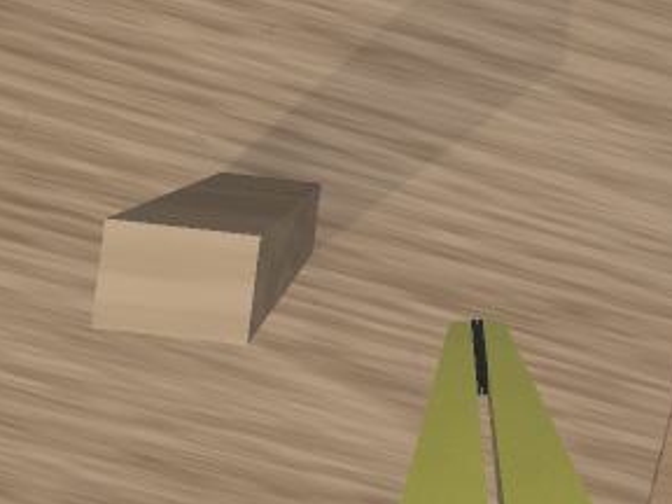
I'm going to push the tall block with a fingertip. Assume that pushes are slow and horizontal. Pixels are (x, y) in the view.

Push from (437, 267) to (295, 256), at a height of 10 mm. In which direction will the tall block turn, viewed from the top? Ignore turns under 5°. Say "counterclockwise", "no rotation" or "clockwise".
clockwise
